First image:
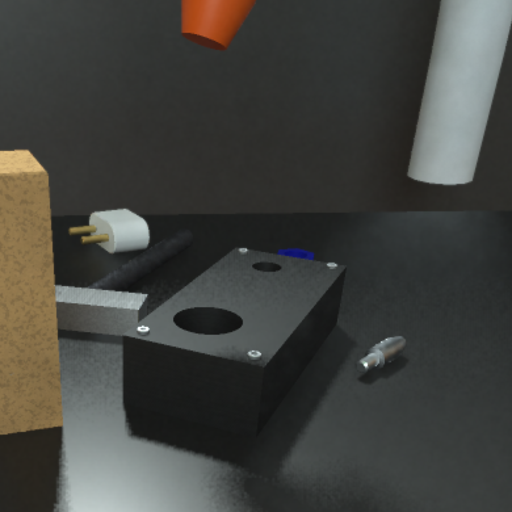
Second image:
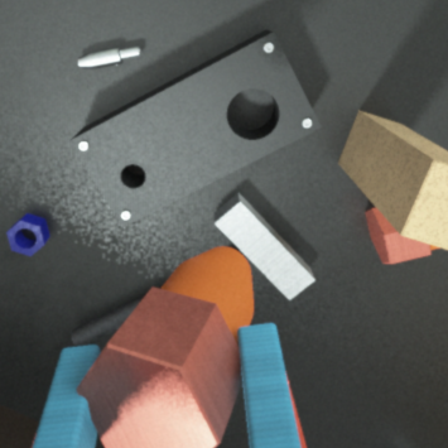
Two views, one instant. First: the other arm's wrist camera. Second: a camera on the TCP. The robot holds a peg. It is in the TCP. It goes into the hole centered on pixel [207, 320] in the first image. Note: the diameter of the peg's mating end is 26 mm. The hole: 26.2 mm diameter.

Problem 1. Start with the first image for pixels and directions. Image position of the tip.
[204, 41]
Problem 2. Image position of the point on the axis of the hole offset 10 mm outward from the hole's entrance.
[209, 294]
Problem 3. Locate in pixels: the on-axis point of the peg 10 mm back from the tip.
[213, 9]
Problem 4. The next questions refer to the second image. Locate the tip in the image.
[226, 269]
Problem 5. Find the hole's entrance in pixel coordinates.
[253, 114]
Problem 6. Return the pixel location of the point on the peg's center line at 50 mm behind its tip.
[159, 387]
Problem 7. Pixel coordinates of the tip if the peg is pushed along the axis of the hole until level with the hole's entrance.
[218, 174]
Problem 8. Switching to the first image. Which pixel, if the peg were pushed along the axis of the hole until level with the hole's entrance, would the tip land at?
[191, 286]
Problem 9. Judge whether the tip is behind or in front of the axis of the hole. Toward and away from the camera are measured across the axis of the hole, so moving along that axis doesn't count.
Behind
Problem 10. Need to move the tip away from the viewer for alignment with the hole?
No
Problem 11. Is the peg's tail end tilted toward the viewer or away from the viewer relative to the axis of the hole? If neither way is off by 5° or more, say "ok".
Away
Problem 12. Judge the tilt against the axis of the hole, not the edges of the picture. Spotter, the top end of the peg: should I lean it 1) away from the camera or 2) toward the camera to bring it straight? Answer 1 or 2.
2
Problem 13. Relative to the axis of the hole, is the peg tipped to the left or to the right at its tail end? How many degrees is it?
Right, 15°
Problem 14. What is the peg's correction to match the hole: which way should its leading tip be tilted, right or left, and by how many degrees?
Right, 15 degrees
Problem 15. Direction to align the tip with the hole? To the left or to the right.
Right
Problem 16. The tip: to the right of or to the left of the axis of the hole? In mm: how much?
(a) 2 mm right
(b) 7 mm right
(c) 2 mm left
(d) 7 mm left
d
